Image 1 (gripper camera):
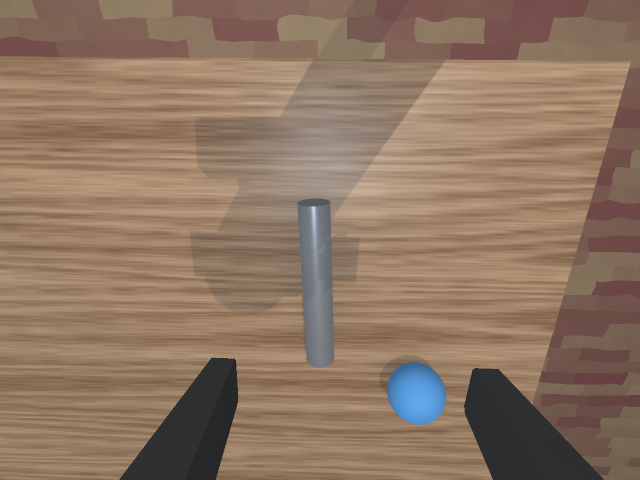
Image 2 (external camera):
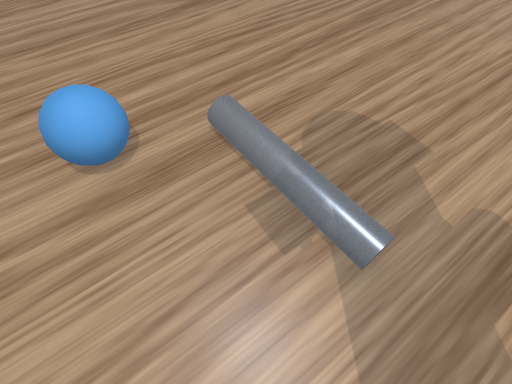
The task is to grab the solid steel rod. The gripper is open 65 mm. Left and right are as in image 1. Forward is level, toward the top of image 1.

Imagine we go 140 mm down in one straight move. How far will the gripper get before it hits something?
All the way
